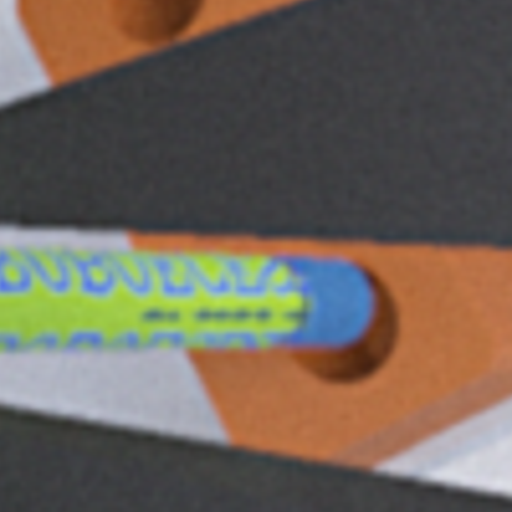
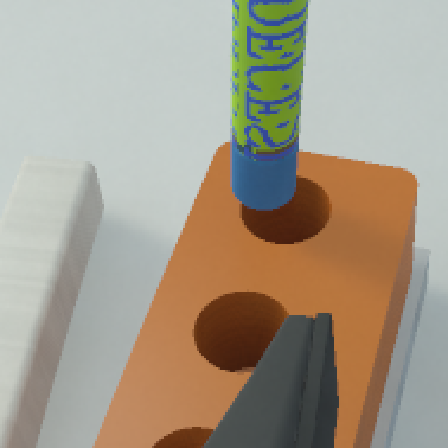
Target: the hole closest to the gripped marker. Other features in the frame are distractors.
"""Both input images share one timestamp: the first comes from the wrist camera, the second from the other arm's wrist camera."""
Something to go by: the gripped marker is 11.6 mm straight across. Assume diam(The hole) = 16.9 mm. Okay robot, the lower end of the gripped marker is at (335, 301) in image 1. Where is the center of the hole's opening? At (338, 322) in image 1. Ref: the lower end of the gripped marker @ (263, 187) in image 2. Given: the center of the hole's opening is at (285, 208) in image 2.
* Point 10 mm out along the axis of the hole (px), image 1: (302, 322)
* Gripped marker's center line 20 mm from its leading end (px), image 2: (265, 113)
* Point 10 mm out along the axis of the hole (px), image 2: (283, 171)
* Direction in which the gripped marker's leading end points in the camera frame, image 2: [-0.14, 0.71, 0.69]
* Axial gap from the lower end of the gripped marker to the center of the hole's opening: 6.0 mm
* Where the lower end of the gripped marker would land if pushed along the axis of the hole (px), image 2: (265, 209)
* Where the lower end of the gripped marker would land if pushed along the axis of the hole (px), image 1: (356, 302)
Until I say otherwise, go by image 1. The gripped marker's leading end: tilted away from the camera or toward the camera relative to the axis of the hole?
Toward
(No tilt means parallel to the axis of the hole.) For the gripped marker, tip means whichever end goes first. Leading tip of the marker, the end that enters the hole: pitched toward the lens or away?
Toward the lens
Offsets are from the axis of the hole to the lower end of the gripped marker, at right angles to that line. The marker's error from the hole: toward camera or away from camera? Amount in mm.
Toward camera, 2.6 mm.
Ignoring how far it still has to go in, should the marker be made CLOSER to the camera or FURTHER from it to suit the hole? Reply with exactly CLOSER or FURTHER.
FURTHER
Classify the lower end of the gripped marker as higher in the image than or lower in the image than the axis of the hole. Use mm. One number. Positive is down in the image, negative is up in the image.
-2.7
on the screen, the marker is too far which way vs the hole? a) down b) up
b
